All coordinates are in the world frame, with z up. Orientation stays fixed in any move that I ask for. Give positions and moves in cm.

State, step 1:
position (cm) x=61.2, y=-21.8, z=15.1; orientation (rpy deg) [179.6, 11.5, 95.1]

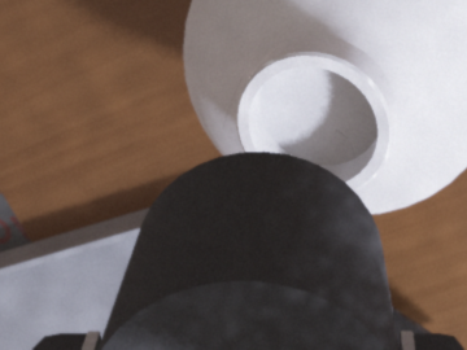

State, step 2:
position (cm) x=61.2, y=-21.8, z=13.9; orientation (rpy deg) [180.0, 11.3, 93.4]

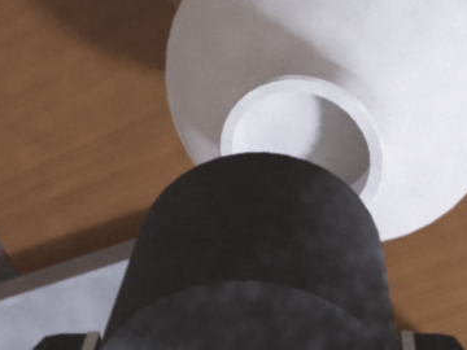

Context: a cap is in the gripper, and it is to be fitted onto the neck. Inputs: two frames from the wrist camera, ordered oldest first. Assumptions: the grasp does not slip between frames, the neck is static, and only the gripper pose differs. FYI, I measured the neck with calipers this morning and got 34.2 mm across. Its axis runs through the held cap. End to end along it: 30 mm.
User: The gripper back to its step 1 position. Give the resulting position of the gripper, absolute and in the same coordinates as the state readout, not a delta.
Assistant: x=61.2, y=-21.8, z=15.1
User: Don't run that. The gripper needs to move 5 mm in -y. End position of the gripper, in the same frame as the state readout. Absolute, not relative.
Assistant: x=61.2, y=-22.3, z=13.9
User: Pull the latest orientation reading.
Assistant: [180.0, 11.3, 93.4]
